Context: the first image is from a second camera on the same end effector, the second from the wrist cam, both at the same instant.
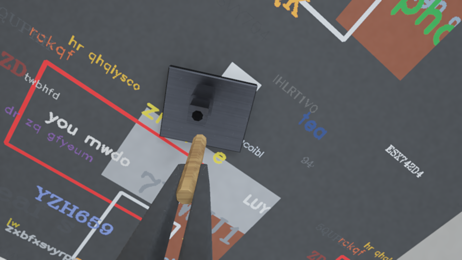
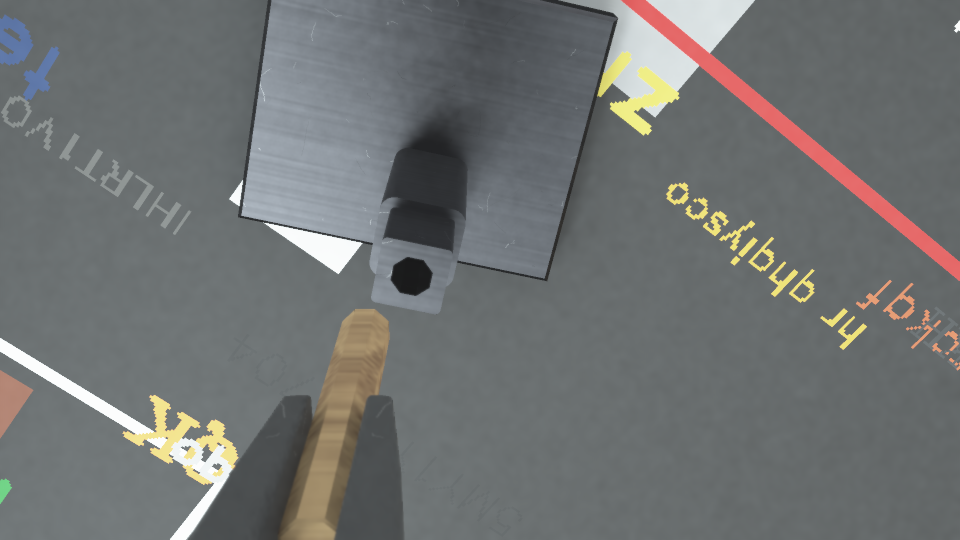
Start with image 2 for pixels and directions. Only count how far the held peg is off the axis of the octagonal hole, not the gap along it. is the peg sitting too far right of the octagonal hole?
no
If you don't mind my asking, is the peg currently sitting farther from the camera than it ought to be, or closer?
closer
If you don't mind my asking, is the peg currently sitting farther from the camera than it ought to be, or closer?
closer
